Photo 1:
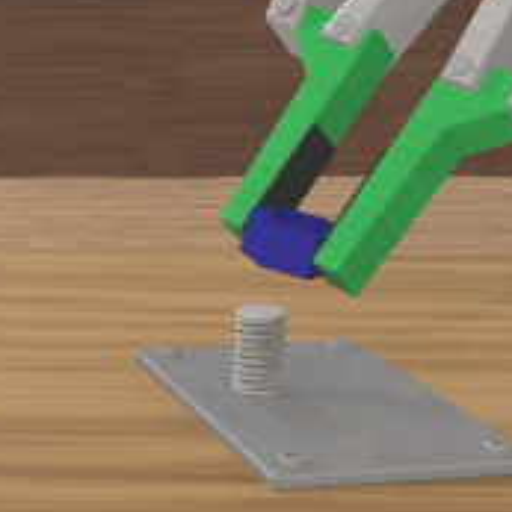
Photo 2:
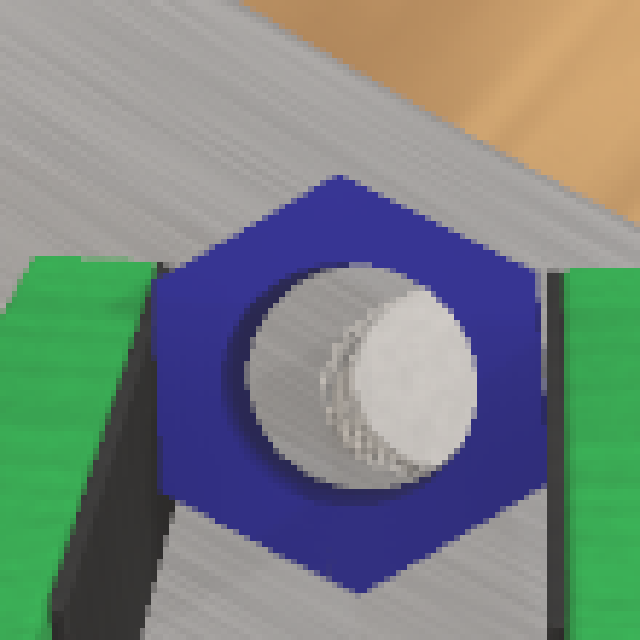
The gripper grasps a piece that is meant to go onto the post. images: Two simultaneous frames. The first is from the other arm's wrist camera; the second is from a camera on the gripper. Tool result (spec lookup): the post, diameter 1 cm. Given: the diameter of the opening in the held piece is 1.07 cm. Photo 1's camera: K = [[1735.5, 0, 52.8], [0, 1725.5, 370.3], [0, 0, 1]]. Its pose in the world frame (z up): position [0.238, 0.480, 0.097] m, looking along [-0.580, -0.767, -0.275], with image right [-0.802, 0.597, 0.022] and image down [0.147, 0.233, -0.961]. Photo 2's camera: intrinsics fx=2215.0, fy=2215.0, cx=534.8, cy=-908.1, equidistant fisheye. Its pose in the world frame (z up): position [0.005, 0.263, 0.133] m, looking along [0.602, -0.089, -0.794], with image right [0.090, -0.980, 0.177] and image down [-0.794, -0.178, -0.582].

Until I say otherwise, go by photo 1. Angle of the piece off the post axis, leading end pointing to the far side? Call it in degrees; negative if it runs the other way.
+3

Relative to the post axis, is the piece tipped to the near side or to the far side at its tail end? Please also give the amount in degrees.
3 degrees to the near side

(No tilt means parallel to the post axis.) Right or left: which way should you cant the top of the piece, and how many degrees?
Left, 12 degrees

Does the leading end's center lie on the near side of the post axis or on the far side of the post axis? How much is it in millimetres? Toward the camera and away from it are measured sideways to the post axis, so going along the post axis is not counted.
2.9 mm to the near side

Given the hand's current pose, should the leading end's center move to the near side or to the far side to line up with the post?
far side

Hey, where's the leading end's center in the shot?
(286, 263)

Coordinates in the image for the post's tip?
(261, 309)

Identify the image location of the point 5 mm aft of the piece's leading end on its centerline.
(294, 238)

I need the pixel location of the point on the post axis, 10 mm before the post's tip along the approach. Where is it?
(264, 258)

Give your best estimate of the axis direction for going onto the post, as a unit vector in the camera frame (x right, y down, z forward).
[-0.02, 0.96, 0.27]

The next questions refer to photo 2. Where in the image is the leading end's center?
(365, 377)

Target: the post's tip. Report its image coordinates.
(446, 379)

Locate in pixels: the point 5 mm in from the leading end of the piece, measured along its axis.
(355, 381)

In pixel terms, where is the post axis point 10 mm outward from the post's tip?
(477, 368)

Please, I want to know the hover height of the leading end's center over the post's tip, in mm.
9.9

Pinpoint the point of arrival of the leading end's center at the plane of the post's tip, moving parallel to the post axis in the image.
(344, 386)

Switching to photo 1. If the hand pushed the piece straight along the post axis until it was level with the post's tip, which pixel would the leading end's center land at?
(283, 314)
